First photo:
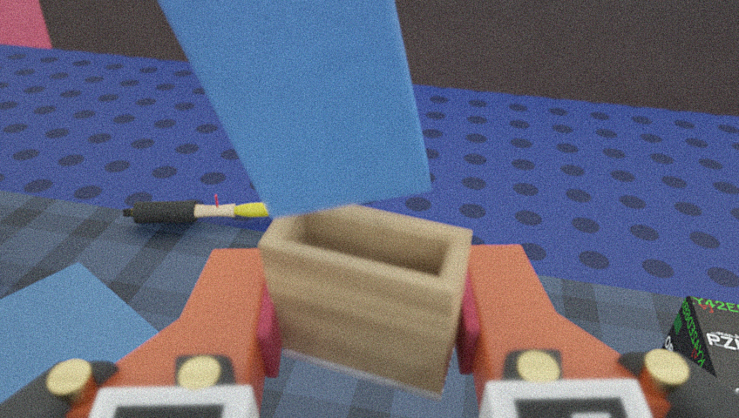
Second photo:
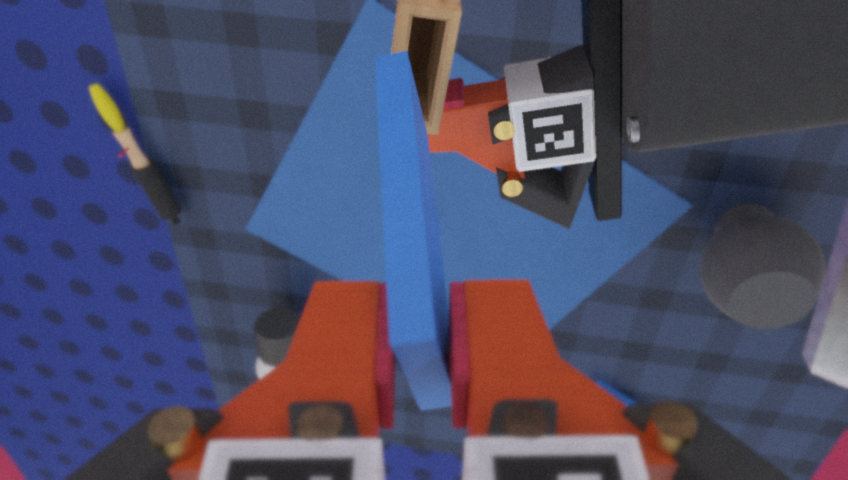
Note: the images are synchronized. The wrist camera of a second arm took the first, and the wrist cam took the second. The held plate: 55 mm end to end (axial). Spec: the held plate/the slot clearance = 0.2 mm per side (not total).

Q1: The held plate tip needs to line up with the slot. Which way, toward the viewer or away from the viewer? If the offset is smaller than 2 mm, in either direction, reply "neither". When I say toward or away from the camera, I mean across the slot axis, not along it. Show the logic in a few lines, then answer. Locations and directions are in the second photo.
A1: The second photo: leading end at (403, 98), slot at (421, 73)
The first photo: leading end at (350, 190), slot at (365, 237)
Let g be the gap along the axis, d the offset away from the second photo's camera, and s the offset to the right in the second photo
s ≈ -3.2 mm
In the second photo it looks 4.2 mm out along the axis: 0.45 g + 0.9 d + 0.03 s = 4.2
In the first photo it looks 5.8 mm out along the axis: 0.69 g + 0.16 d - 0.71 s = 5.8
Solving: g = 4.5 mm, d = 2.5 mm
Answer: Toward

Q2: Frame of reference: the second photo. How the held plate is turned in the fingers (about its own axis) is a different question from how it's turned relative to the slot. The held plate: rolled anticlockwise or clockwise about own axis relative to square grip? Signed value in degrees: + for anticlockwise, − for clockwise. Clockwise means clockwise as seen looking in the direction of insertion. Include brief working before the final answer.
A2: Across its leading end, its midline runs from (388, 101) to (418, 95)
Square in the fingers, that would run from (387, 99) to (418, 97)
So it's rolled about 10° anticlockwise
Answer: 10

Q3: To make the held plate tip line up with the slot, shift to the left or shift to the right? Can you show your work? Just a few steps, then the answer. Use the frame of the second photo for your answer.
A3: Leading end at (403, 98), slot at (421, 73)
Gap along the axis ≈ 4.6 mm
Pushed straight in, it lands at (403, 86)
Its miss has a component of 17.6 px to the left
Scale that way ≈ 5.45 px/mm
Offset = 17.6 / 5.45 = 3.2 mm
Answer: Right

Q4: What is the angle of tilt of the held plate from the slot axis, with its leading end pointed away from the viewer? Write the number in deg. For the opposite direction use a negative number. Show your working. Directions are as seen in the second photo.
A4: Leading end at (403, 98)
50 mm back along its center line: (424, 345)
If it were straight, that would be at (397, 299)
The difference has a component of 51.8 px away from the viewer
At about 5.3 px/mm, that's 51.8 / 5.3 = 9.8 mm
Its rear end leans asin(9.8 / 50) = 11° that way, so its leading end points toward the viewer
Answer: -11

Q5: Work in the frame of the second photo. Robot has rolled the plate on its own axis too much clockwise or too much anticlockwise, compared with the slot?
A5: anticlockwise

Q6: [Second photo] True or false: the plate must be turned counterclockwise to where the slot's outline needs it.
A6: False

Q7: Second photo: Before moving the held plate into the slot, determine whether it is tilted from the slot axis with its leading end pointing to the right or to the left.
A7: Left

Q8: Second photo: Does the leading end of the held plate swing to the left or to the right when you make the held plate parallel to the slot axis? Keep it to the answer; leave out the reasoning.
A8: Right

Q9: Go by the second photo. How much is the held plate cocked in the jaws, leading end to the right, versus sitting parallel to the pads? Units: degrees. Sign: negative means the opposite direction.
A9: -4
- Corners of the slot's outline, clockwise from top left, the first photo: (301, 205), (450, 238), (439, 274), (281, 236)
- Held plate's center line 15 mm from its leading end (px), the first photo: (314, 89)
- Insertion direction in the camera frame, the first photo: [0.02, 0.72, 0.69]
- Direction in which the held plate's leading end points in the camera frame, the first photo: [0.23, 0.68, 0.69]
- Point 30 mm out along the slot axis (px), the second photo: (422, 167)
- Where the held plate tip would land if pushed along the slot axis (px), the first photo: (351, 217)
